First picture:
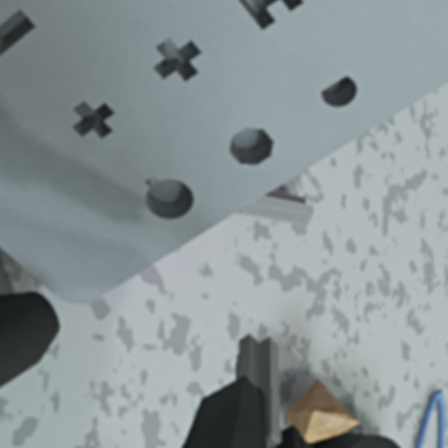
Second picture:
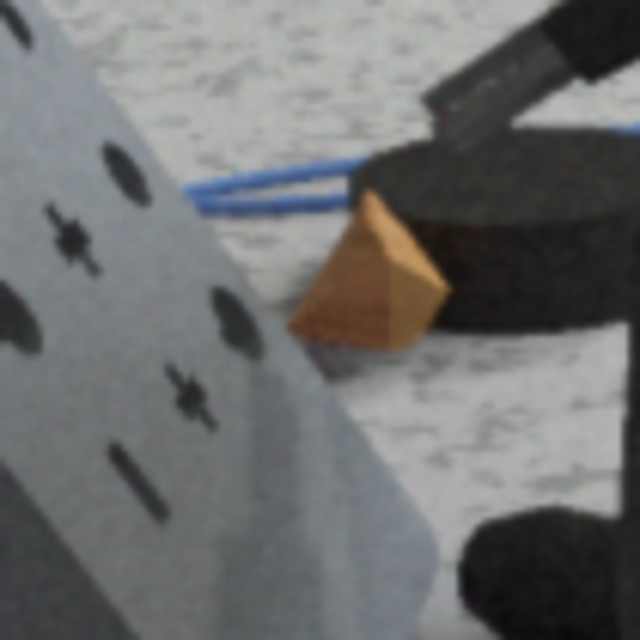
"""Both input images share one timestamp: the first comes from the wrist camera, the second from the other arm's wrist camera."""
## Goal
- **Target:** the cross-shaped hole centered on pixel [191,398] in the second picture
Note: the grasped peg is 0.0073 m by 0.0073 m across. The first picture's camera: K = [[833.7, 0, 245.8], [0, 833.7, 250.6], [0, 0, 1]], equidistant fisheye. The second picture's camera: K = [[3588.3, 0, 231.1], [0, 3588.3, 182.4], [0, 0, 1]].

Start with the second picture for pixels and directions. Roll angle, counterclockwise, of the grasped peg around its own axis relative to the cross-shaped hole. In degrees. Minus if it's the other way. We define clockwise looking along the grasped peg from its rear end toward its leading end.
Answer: 0
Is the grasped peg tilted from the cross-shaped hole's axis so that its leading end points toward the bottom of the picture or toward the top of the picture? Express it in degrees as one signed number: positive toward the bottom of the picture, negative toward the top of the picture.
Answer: -1
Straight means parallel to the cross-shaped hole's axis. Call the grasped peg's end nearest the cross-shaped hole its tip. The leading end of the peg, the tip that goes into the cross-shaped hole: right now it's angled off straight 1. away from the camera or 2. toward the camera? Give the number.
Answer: 1
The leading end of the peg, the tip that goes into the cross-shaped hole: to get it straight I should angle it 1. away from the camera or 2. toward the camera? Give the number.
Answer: 2
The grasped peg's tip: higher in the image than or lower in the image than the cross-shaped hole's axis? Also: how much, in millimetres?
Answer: 9 mm higher
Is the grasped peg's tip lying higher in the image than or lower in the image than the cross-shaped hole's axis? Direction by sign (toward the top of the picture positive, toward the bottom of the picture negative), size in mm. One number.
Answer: 9
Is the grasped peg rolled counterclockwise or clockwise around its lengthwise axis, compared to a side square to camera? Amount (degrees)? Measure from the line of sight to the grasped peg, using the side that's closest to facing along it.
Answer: Can't tell exactly from this view: somewhere between 3 degrees counterclockwise and 43 degrees counterclockwise. A closer look or another angle would help.
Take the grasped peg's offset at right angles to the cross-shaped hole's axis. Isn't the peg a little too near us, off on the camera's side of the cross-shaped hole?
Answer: No
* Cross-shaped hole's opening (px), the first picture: [93, 120]
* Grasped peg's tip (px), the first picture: [256, 348]
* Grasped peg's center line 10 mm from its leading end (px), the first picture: [256, 384]
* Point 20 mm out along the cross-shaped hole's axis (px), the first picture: [81, 184]
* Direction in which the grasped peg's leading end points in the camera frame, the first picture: [0.01, -0.52, 0.86]
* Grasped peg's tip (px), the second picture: [440, 124]
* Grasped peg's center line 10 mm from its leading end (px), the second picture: [516, 74]
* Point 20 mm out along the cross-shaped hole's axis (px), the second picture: [361, 286]
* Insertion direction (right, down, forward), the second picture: [-0.78, 0.53, 0.34]
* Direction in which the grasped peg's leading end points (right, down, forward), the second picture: [-0.73, 0.49, 0.47]
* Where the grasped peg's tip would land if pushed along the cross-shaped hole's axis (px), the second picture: [270, 238]
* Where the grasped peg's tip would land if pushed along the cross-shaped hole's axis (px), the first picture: [248, 268]
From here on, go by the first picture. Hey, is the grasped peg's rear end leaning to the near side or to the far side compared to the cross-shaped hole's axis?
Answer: Near side
